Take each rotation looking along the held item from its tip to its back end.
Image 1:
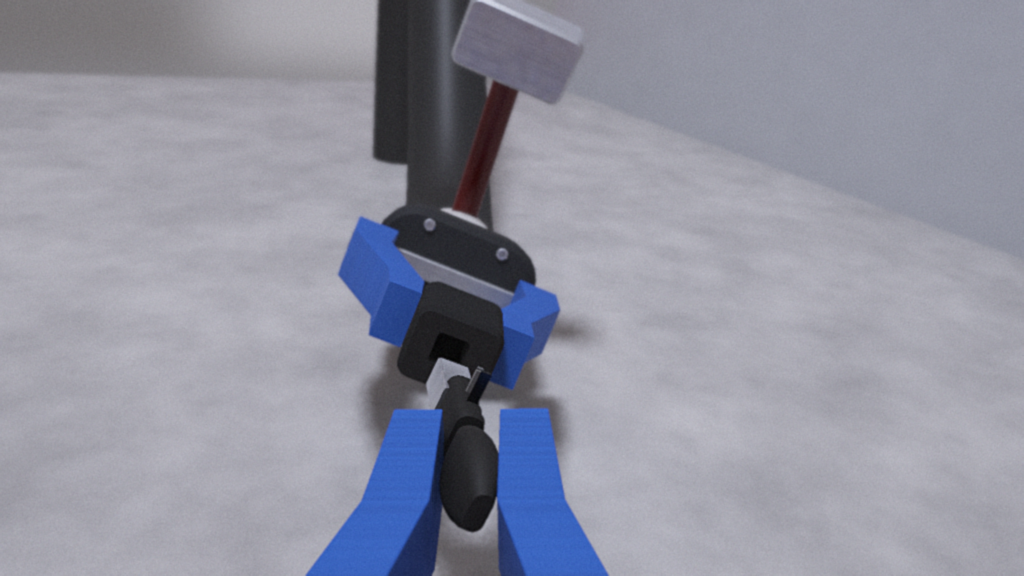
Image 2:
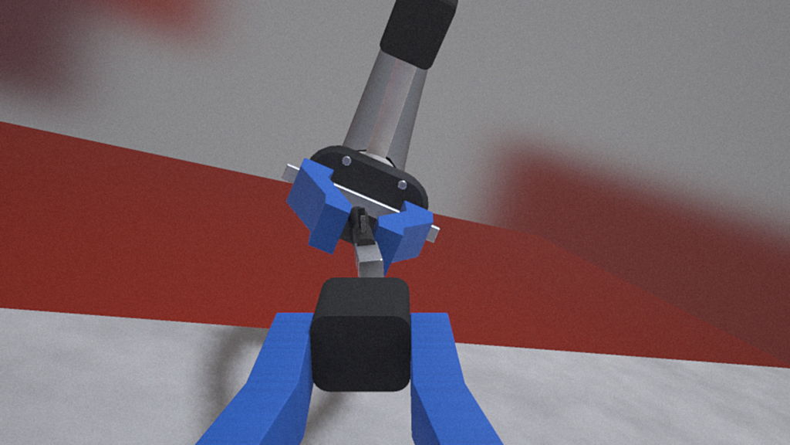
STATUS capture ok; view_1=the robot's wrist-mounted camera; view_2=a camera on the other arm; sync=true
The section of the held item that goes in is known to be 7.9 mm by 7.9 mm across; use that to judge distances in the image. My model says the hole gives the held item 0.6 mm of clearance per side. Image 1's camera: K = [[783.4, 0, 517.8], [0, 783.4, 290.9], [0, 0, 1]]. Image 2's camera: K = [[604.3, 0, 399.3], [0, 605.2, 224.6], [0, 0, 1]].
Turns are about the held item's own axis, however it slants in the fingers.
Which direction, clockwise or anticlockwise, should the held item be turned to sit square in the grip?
clockwise
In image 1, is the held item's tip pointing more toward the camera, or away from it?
away
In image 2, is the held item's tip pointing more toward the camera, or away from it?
toward
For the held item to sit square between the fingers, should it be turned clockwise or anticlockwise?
clockwise
